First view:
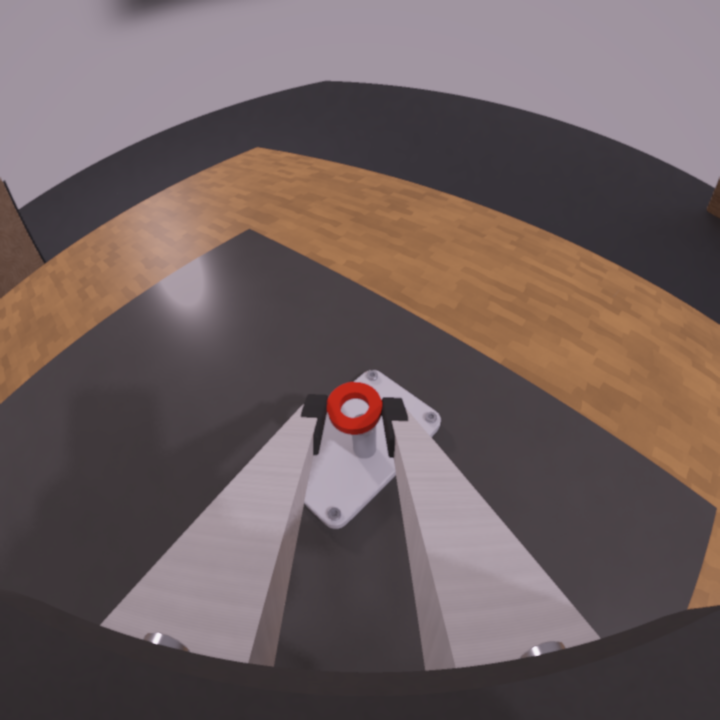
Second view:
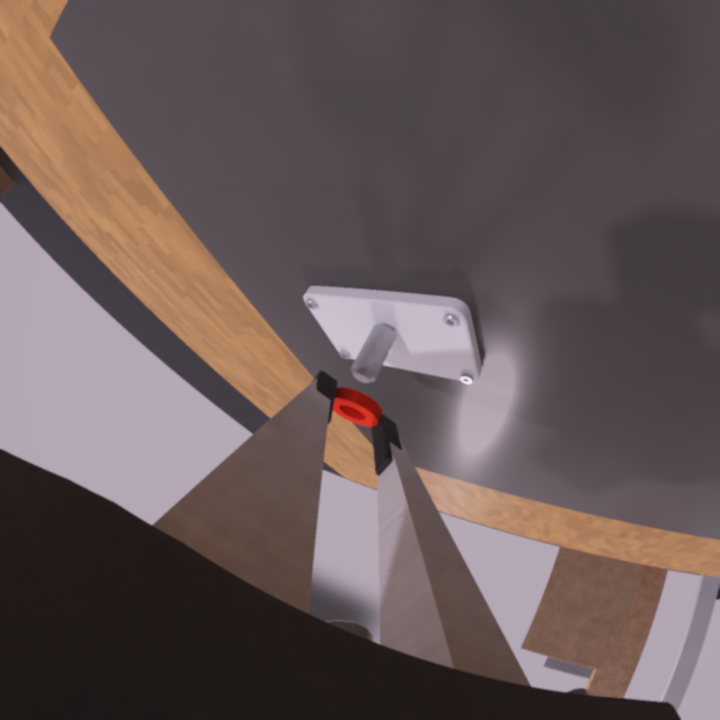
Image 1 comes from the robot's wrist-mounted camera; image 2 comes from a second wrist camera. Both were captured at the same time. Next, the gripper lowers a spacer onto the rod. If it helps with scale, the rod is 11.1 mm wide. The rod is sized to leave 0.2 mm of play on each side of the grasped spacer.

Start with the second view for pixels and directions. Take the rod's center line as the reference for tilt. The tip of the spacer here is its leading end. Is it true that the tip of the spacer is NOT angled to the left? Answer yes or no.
no
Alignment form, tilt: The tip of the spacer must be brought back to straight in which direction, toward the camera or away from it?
The tip must be brought back 2° toward the camera.
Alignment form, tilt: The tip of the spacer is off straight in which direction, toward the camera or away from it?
The tip is off straight by 2° away from the camera.
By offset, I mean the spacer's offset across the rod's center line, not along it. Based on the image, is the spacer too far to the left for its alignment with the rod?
No
